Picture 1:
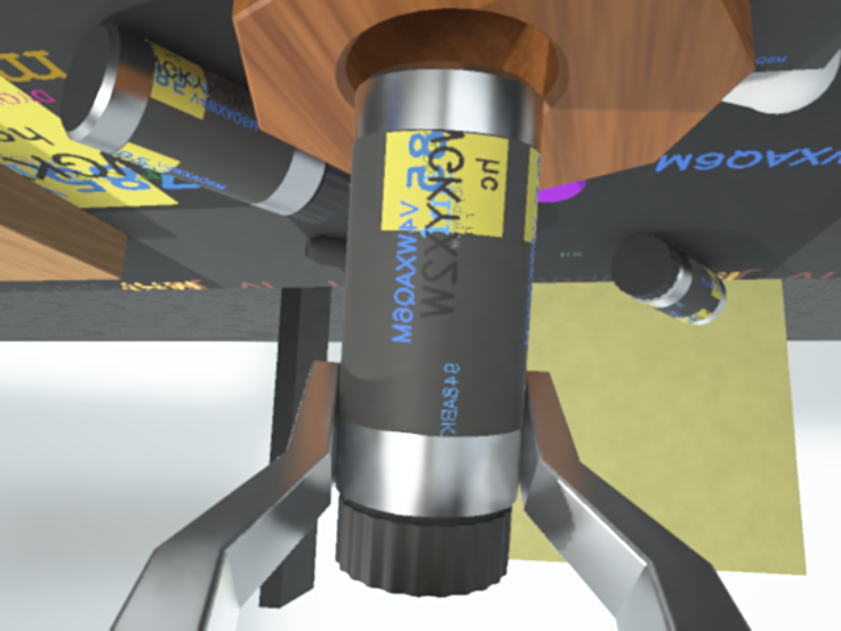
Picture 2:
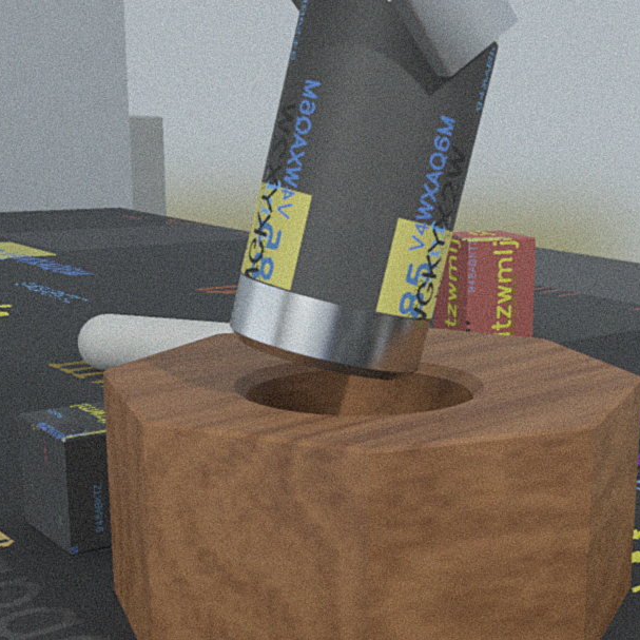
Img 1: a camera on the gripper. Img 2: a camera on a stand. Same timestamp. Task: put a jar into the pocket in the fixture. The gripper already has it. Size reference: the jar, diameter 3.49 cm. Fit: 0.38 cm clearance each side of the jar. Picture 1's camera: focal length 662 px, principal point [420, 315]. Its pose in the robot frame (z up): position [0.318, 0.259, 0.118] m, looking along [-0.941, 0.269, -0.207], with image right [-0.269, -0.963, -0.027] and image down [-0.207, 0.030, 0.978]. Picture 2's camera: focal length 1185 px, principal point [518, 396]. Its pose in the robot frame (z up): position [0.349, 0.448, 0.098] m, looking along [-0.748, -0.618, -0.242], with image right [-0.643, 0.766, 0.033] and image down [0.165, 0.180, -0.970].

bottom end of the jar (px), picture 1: [450, 90]
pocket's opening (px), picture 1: [451, 84]
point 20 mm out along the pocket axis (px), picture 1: [449, 177]
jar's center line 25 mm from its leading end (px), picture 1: [441, 224]
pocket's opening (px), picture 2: [360, 384]
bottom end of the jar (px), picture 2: [323, 356]
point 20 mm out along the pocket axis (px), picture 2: [360, 278]
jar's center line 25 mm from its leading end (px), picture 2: [354, 222]
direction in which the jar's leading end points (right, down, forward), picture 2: [-0.25, 0.96, 0.13]
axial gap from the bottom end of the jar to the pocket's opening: 6 mm
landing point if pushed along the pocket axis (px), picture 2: [323, 389]
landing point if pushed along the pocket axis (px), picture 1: [450, 61]

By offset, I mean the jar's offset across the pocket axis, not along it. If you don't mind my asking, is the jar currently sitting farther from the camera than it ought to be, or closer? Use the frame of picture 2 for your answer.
closer

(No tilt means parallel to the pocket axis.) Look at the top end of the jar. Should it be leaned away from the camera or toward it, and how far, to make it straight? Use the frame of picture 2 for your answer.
Toward the camera, 4 degrees

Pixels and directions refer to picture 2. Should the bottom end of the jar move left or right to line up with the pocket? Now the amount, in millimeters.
7 mm right

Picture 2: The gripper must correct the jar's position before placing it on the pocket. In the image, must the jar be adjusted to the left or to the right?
To the right

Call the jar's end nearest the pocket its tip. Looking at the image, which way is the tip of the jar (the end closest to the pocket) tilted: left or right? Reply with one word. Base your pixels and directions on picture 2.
left

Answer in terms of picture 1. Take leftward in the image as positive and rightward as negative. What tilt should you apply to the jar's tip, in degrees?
2°

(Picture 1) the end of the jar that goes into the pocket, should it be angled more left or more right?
left
